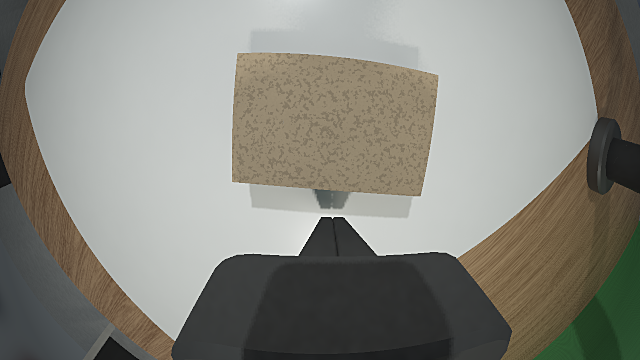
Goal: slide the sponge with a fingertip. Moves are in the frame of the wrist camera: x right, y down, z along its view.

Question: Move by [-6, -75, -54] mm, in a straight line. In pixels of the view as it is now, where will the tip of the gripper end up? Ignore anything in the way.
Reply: [322, 49]

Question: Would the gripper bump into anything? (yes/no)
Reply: yes

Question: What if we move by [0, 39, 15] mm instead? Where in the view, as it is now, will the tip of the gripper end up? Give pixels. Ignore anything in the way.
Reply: [331, 273]

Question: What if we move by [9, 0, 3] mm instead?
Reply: [346, 220]

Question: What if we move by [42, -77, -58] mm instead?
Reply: [438, 51]

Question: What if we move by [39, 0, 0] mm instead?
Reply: [395, 219]
